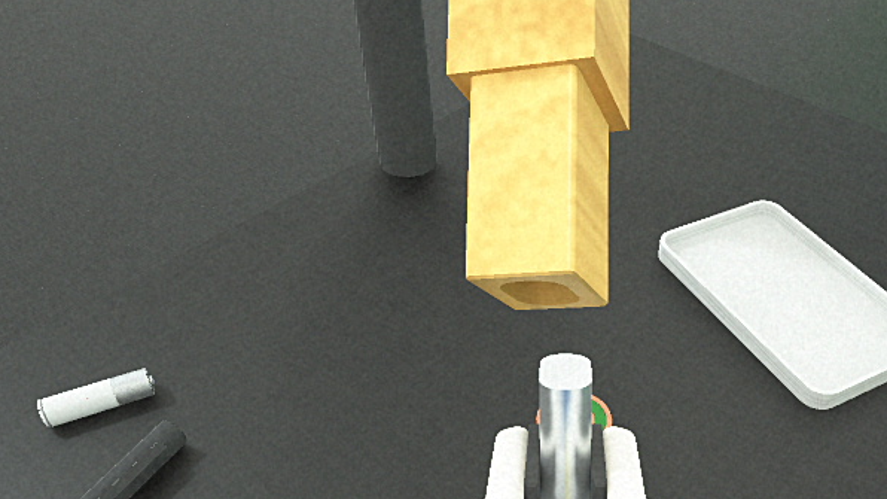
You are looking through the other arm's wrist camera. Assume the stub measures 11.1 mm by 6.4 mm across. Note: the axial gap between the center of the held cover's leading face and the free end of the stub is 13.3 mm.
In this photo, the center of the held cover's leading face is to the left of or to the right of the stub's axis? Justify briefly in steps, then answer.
Leading end at (540,293), stub at (565,370)
Gap along the axis ≈ 13.3 mm
Pushed straight on, it lands at (542,405)
Its miss has a component of 23.4 px to the left
Scale that way ≈ 8.43 px/mm
Offset = 23.4 / 8.43 = 2.8 mm
Answer: left
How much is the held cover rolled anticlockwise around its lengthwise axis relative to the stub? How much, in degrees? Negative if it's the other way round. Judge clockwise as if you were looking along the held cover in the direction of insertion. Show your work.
Across its leading end, its midline runs from (490,296) to (593,291)
Matched to the stub, that would run from (487,293) to (594,294)
So it's rolled about 15° clockwise
Answer: -15
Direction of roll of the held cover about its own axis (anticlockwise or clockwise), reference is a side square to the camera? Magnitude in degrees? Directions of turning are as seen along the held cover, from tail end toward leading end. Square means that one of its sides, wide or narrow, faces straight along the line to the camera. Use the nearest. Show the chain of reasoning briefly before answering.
Across its leading end, its midline runs from (490,296) to (593,291)
Square to the camera, that would run from (487,292) to (594,294)
So it's rolled about 17° clockwise
Answer: 17° clockwise
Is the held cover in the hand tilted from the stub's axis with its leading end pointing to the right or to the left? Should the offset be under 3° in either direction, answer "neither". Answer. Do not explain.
neither
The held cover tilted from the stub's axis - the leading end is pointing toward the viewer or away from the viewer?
toward
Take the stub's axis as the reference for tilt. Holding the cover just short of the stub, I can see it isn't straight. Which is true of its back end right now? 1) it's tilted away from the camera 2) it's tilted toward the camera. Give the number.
1
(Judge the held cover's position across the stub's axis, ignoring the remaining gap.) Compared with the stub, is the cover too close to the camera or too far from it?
Too close
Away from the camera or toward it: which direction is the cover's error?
Toward the camera.
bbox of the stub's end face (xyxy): [539, 353, 591, 389]
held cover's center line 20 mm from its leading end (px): (543,115)
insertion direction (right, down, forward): [0.00, 0.92, 0.40]
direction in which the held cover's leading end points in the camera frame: [-0.01, 0.99, -0.13]
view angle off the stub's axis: 66°
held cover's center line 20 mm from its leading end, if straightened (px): (538,98)
